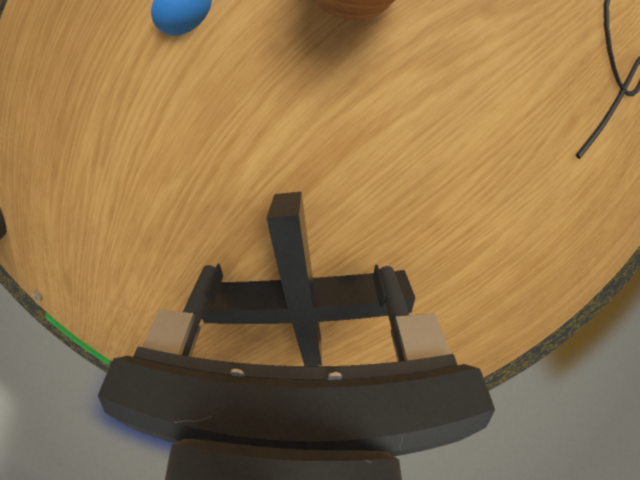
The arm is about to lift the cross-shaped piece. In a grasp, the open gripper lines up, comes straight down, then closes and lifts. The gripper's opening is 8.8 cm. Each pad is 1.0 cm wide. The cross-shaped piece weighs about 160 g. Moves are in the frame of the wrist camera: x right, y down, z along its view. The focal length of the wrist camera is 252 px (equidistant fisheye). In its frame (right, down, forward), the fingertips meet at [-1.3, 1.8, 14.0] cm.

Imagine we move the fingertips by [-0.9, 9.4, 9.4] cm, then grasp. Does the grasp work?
Yes.

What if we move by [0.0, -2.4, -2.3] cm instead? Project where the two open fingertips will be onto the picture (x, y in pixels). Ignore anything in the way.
[204, 227] and [383, 227]

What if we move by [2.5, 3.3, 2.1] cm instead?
[270, 316] and [400, 313]

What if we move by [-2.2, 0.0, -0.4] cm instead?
[186, 269] and [335, 272]
